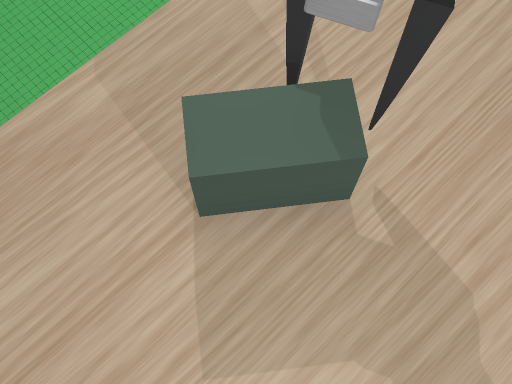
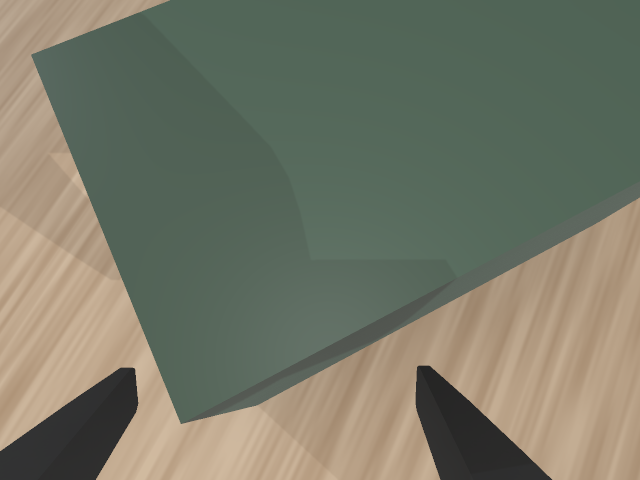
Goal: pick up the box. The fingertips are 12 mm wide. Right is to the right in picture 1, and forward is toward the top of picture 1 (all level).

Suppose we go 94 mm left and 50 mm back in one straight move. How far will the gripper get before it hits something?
About 21 mm
